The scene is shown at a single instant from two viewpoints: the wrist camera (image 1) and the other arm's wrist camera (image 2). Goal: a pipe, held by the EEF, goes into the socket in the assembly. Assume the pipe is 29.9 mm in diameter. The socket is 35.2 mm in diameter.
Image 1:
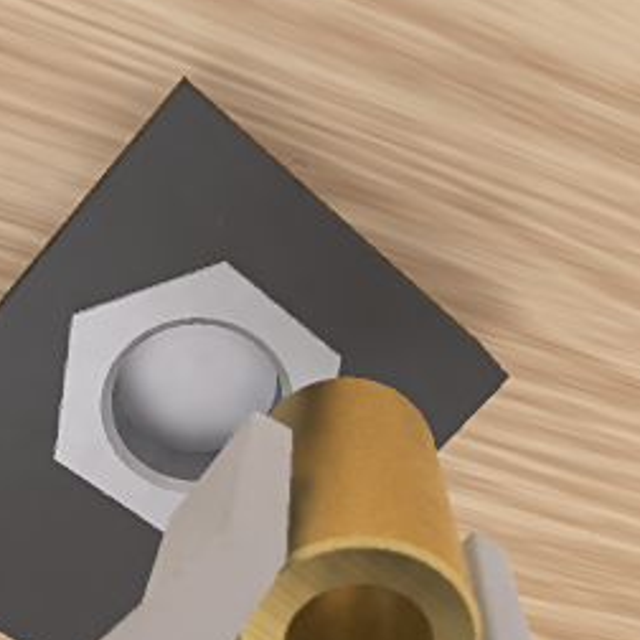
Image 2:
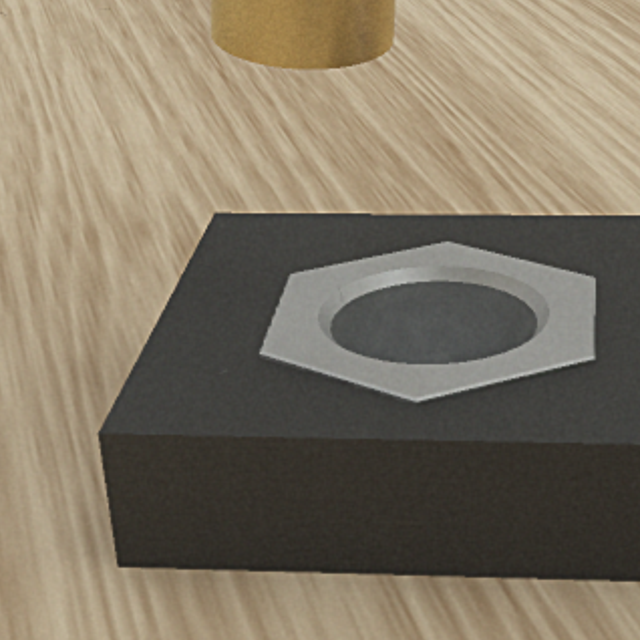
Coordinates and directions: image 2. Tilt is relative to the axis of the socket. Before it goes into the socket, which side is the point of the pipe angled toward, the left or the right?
It's angled toward the left.

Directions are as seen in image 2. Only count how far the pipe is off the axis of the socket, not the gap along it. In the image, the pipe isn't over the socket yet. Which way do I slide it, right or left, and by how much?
Right, 19.5 mm

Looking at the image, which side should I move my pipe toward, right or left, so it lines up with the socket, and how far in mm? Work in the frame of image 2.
Right, 19.5 mm

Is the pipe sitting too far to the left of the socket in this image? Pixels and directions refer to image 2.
Yes

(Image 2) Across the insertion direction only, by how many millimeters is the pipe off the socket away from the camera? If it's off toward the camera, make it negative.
+15.3 mm

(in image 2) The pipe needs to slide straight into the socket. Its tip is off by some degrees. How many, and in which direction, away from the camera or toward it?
5 degrees, away from the camera.

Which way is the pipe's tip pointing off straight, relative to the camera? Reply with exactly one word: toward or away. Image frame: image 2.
away

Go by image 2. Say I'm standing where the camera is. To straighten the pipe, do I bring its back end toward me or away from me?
Away
